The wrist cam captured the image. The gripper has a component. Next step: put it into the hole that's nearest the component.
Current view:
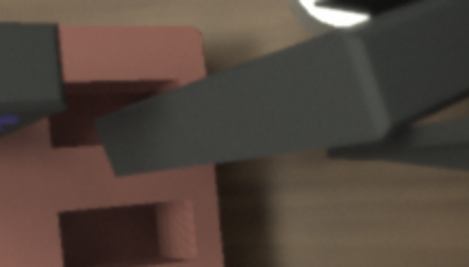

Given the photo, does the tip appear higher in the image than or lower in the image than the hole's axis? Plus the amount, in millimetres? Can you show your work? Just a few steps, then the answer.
Tip at (165, 124), hole at (117, 112)
Gap along the axis ≈ 21.7 mm
Pushed straight in, it lands at (132, 133)
Its miss has a component of 24.3 px down in the image
Scale that way ≈ 4.08 px/mm
Offset = 24.3 / 4.08 = 6.0 mm
=> Lower, 6.0 mm
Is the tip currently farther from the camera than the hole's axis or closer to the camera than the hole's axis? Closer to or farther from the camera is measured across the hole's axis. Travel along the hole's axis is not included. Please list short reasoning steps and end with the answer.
Tip at (165, 124), hole at (117, 112)
Gap along the axis ≈ 21.7 mm
Pushed straight in, it lands at (132, 133)
Its miss has a component of 7.4 px farther from the camera
Scale that way ≈ 3.8 px/mm
Offset = 7.4 / 3.8 = 1.9 mm
=> Farther
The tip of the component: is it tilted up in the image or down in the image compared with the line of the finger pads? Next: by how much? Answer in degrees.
0°
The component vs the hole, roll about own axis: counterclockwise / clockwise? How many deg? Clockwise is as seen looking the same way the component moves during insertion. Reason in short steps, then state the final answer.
Across its tip, its midline runs from (156, 101) to (174, 146)
Matched to the hole, that would run from (163, 100) to (167, 147)
So it's rolled about 18° counterclockwise
=> Counterclockwise, 18°
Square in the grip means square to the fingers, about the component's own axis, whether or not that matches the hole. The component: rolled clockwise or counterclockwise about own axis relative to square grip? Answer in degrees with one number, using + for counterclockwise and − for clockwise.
+24
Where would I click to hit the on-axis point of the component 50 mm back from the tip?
(271, 95)
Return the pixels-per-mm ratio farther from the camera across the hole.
3.8
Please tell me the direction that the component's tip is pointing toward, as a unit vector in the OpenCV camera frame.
[-0.48, 0.00, 0.88]
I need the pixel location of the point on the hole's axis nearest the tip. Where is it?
(149, 101)
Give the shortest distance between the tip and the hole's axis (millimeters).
6.3 mm
